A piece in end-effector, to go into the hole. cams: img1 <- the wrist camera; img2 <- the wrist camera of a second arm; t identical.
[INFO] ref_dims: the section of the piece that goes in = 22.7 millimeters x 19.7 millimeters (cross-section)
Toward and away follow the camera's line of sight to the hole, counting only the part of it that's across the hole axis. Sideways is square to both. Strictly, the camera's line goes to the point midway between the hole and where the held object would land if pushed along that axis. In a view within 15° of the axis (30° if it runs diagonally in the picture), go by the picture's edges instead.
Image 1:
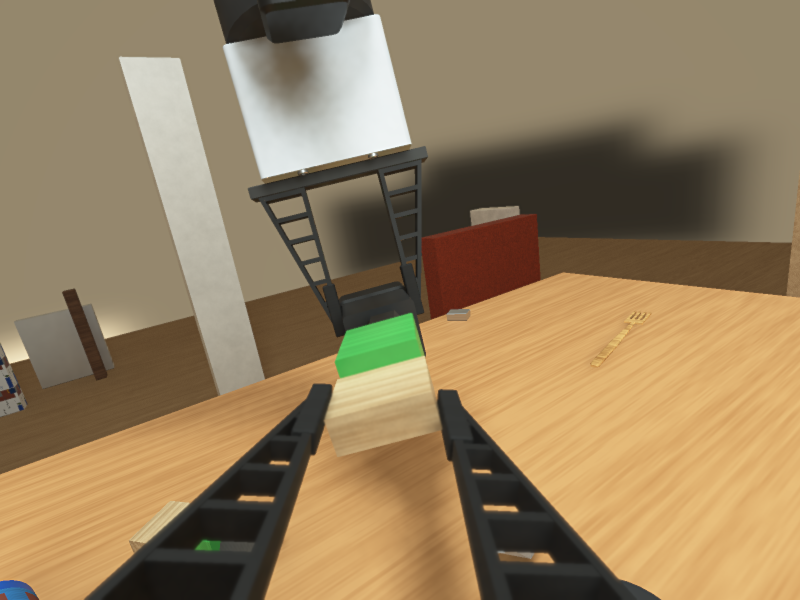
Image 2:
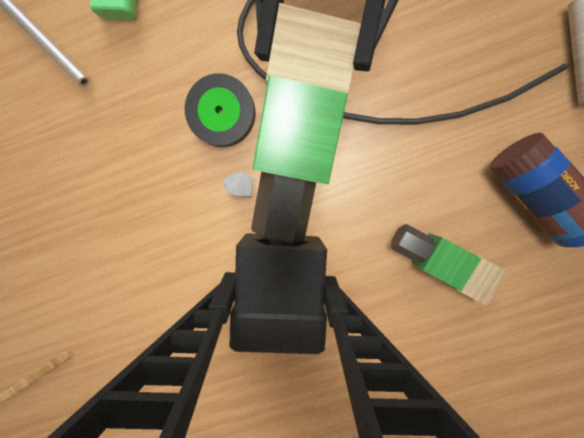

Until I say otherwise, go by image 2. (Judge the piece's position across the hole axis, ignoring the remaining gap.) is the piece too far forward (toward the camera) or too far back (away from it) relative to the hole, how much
too far forward, 3.6 mm
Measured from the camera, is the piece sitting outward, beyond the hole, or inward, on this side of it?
Inward
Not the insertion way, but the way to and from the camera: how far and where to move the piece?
3.6 mm farther from the camera
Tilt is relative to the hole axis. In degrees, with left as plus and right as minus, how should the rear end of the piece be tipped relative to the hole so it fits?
+8°
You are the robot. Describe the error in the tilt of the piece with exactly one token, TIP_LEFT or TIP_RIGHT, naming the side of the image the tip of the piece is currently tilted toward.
TIP_LEFT
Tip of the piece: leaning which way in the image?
Left
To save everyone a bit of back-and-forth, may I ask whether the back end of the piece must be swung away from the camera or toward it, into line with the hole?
Away
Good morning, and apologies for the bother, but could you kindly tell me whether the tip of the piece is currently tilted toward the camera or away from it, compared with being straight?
Away
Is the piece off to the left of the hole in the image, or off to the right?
It's off to the left.
